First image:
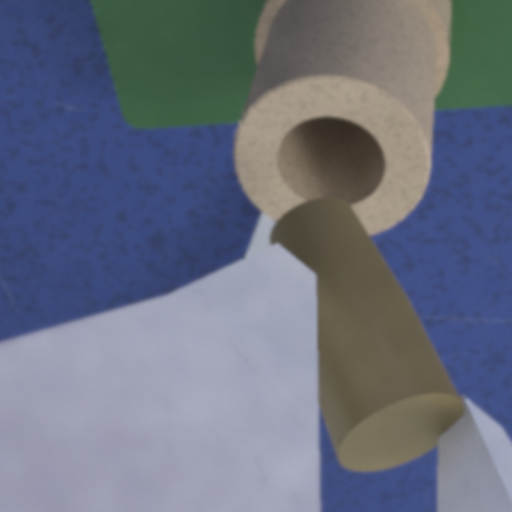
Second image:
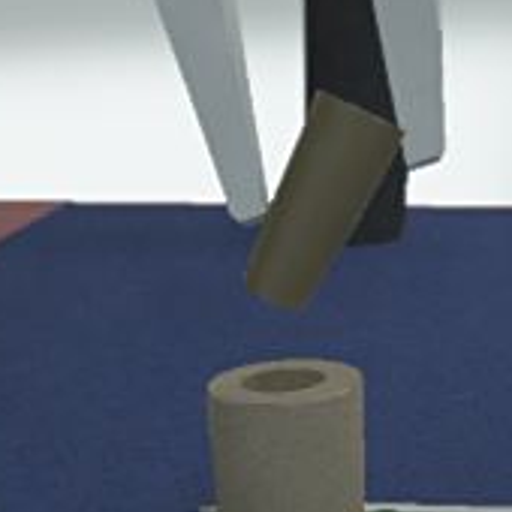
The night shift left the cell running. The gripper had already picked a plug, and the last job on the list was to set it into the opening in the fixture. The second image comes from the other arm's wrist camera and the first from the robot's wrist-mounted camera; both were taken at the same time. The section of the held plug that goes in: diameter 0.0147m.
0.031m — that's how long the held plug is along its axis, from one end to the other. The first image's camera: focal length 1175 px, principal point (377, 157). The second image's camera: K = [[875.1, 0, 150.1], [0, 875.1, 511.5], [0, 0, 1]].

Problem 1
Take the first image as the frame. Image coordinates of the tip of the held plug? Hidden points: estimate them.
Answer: (312, 227)

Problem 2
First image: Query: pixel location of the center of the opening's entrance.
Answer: (331, 163)

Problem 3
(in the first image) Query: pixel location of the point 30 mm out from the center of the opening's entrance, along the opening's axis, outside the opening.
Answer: (305, 301)

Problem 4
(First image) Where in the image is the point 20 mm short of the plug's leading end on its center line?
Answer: (366, 352)

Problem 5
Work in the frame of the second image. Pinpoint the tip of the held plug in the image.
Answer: (273, 294)

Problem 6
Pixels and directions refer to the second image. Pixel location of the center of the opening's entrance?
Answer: (282, 380)

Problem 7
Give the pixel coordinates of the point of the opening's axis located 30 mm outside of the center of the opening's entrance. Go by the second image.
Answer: (272, 205)

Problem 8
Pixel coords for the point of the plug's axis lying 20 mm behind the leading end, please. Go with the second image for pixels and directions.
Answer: (327, 182)

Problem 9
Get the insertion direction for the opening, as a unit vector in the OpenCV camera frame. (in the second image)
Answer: [0.12, 0.91, 0.40]

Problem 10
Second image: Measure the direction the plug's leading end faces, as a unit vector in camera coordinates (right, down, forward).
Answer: [-0.38, 0.80, 0.47]

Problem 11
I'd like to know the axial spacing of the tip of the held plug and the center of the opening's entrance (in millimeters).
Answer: 15.4

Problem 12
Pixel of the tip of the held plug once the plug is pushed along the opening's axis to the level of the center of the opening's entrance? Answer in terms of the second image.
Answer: (278, 380)

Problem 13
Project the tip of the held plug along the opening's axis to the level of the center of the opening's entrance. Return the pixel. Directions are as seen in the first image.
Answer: (325, 162)

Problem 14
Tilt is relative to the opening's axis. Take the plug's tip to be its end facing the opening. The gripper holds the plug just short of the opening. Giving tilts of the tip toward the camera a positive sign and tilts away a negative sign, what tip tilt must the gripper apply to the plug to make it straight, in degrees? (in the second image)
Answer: +3°

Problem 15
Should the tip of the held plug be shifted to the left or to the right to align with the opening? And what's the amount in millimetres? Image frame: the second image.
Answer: 0.8 mm right

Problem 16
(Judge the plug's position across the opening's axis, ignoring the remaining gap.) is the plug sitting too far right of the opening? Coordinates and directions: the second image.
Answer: no

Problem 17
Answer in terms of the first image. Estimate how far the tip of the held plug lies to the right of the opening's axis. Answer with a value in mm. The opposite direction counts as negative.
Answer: -0.9

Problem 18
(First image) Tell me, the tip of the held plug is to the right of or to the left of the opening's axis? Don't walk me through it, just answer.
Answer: Left
